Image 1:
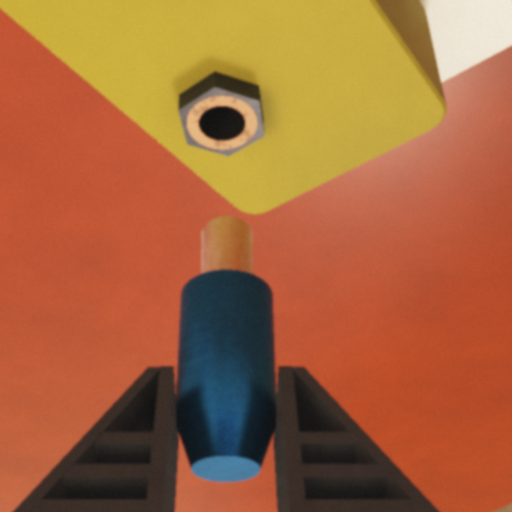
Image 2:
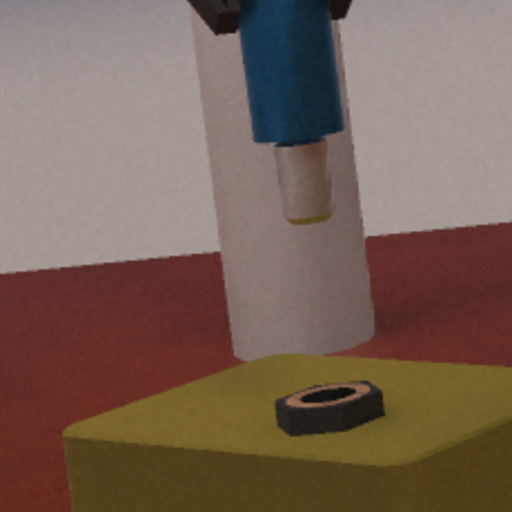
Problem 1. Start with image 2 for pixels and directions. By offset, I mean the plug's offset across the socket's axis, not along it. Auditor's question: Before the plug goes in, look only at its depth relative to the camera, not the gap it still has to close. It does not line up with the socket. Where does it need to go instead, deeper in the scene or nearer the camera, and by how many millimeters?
Nearer the camera, 3.7 mm
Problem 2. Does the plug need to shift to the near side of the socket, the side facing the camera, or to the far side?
near
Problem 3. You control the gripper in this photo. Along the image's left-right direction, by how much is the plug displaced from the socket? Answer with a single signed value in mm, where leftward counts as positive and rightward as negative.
-0.6 mm
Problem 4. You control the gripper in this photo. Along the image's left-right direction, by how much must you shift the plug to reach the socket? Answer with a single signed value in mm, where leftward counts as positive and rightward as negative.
+0.6 mm
